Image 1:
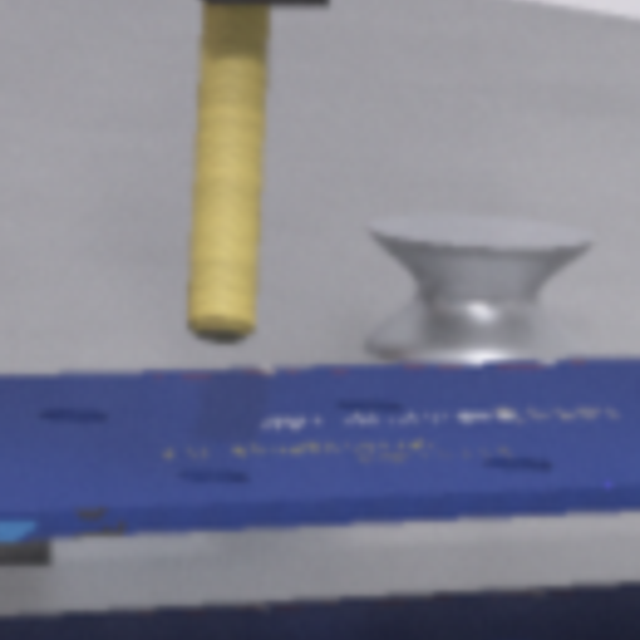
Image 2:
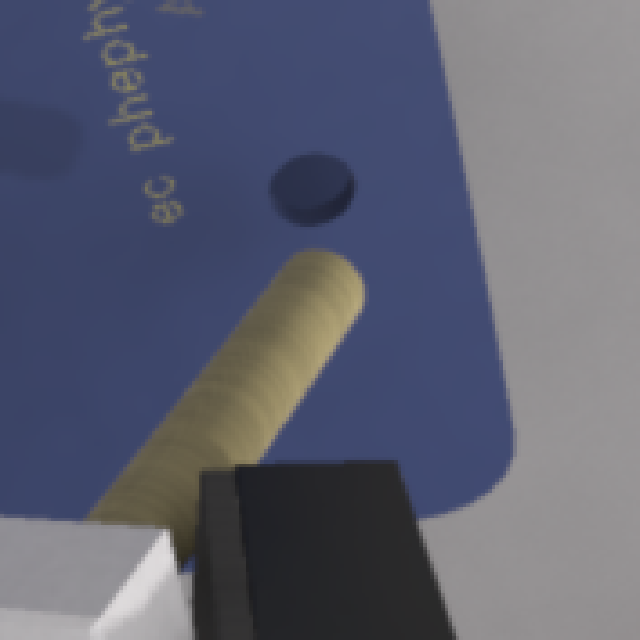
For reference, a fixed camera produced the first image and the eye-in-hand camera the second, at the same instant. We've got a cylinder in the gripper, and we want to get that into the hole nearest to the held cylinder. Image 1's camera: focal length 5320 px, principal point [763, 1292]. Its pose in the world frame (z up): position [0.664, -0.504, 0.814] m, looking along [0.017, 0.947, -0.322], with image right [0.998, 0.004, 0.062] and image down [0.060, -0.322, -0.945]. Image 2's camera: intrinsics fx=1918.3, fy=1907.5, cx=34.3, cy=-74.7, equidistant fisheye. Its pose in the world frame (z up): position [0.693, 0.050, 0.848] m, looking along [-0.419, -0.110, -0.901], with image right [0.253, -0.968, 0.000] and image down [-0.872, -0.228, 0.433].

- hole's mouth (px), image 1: [212, 476]
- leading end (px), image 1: [220, 335]
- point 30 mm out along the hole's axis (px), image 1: [221, 161]
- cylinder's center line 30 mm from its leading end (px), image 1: [235, 36]
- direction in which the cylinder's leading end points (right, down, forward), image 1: [-0.03, 0.99, -0.15]
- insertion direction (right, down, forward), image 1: [-0.06, 0.94, 0.32]
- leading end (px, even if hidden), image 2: [325, 283]
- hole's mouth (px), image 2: [312, 190]
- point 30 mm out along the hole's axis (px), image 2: [364, 429]
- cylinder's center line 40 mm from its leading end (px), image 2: [99, 589]
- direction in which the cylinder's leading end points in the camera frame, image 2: [0.45, -0.30, 0.84]
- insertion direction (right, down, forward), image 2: [0.00, -0.43, 0.90]
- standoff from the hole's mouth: 13.4 mm
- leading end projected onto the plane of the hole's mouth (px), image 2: [304, 185]
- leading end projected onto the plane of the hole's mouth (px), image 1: [216, 475]

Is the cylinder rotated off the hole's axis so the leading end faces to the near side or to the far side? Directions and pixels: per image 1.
near side

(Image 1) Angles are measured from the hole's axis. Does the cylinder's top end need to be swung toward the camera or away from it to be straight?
The top end needs to be swung toward the camera.

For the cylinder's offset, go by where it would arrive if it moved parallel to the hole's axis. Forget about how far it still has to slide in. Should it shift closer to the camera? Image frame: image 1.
Yes

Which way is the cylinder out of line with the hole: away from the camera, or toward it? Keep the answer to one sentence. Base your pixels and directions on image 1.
It is out of line away from the camera.

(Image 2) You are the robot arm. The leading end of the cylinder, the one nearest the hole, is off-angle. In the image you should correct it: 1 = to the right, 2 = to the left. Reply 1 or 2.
2

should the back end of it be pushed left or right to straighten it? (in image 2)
right

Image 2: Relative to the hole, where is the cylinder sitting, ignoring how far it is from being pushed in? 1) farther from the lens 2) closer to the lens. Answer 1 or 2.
2

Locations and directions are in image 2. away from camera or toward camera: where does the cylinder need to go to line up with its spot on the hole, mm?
away from camera, 0.6 mm
